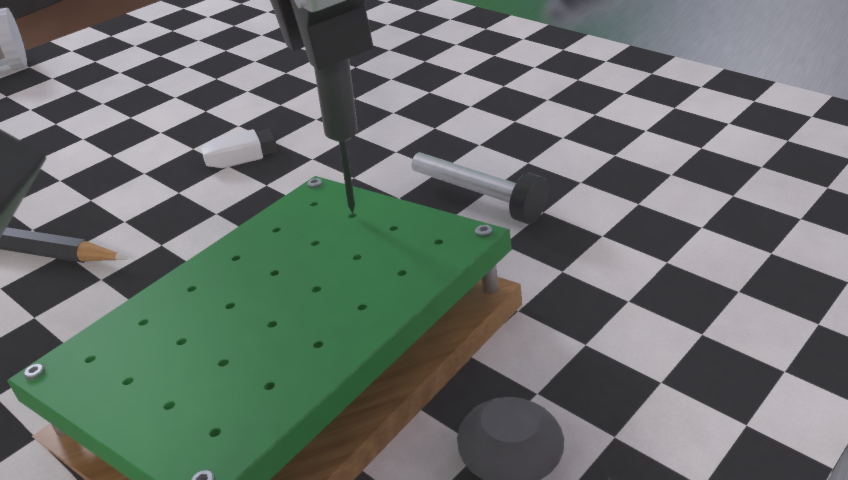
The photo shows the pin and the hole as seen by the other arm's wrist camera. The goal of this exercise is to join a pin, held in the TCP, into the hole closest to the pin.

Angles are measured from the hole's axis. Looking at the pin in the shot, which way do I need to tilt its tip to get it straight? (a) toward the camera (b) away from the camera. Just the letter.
a
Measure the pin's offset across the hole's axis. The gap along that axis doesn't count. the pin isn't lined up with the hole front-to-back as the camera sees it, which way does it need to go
back, away from the camera
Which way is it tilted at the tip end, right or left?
left
